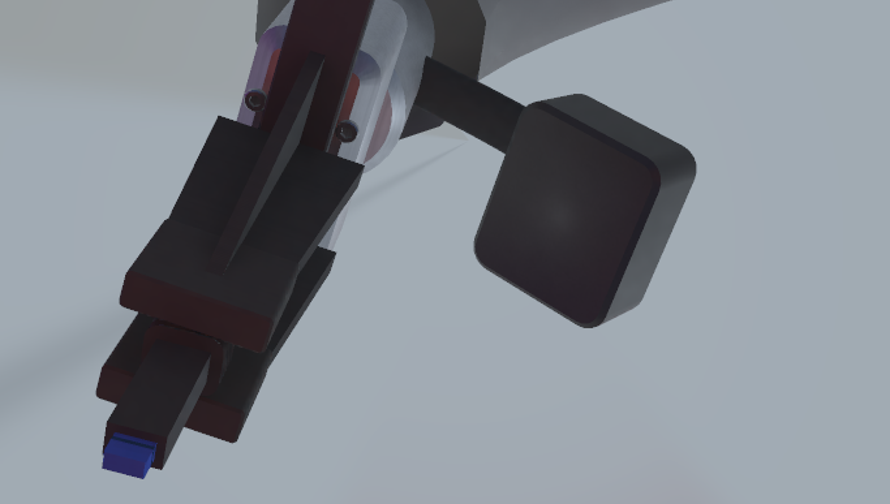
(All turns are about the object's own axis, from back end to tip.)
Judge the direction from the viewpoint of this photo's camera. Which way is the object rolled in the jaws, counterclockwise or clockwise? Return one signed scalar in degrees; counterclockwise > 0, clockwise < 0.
5
